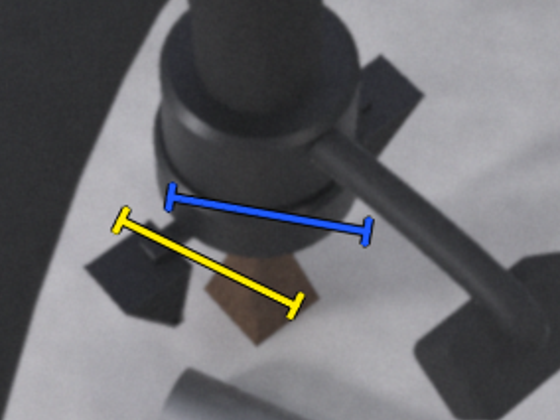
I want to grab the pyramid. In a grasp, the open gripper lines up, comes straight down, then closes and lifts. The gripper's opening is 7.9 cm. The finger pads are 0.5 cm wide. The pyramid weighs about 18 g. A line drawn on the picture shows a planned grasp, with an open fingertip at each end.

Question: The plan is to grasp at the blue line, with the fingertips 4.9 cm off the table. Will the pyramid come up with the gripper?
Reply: No
